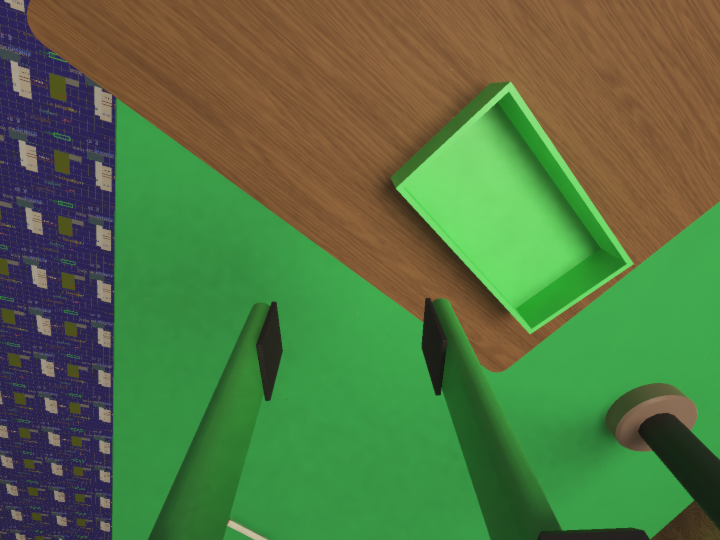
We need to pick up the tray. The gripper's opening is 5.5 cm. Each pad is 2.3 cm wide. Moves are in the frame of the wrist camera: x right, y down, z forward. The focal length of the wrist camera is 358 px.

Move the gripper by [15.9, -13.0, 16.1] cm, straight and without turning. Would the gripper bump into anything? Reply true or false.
true

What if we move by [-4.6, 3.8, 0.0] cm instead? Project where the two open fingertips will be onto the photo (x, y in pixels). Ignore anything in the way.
[159, 425] and [304, 421]

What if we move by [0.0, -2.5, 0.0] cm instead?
[280, 260] and [423, 257]

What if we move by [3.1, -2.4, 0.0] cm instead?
[359, 264] and [502, 261]

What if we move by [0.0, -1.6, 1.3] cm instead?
[286, 283] and [417, 280]

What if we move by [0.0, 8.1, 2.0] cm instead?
[290, 503] and [415, 499]

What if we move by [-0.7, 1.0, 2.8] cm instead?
[279, 338] and [397, 335]

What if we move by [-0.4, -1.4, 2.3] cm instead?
[283, 286] and [405, 283]

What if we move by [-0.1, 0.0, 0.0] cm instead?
[278, 326] and [421, 323]
